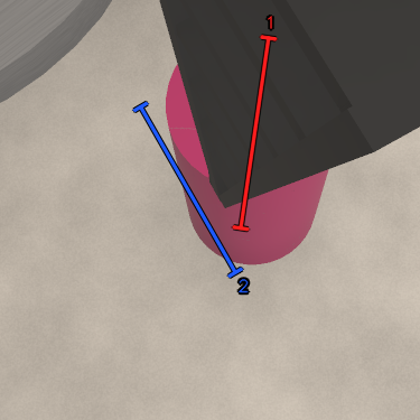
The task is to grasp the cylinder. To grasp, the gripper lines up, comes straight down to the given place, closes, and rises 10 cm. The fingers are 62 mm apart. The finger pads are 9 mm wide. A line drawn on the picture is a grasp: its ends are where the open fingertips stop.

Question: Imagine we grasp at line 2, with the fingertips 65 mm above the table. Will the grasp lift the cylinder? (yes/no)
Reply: no
